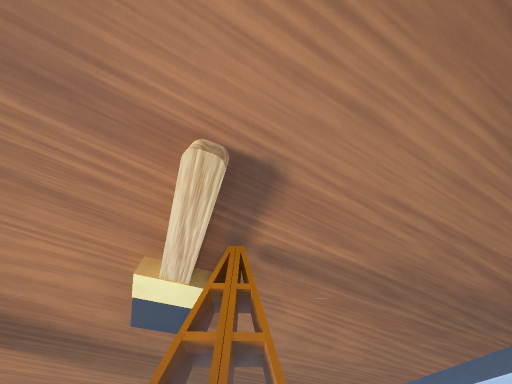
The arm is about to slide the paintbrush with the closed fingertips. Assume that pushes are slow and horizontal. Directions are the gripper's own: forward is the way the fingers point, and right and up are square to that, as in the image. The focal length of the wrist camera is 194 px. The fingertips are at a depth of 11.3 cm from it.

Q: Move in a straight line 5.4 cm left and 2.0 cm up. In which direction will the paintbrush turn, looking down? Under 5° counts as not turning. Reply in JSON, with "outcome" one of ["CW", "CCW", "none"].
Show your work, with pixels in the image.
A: The push goes from [236, 255] to [132, 228].
In the image, it goes mostly left.
The center of mass is at [175, 277].
The push's line passes above the center of mass.
Pushing left, above the center of mass, turns it counterclockwise.
Answer: {"outcome": "CCW"}

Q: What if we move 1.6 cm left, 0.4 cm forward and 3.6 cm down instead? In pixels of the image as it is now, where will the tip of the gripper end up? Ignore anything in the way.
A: [215, 286]

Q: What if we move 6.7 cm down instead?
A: [239, 314]
